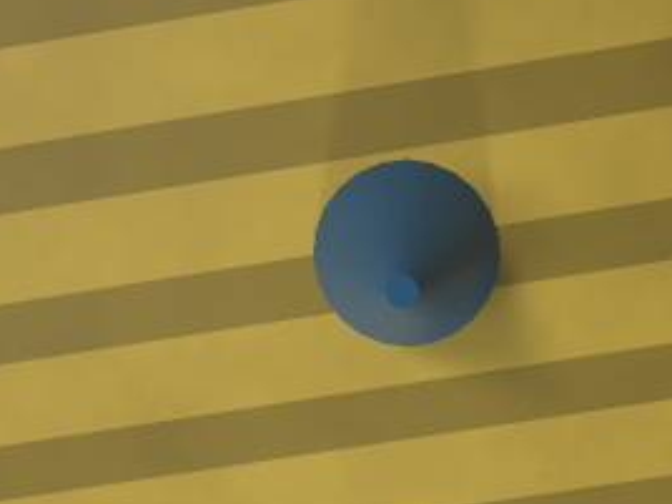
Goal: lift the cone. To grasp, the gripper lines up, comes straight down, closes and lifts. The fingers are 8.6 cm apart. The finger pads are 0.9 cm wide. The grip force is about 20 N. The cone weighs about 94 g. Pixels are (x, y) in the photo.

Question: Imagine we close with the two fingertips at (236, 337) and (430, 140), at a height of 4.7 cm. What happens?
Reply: The fingers miss it, and close on air.
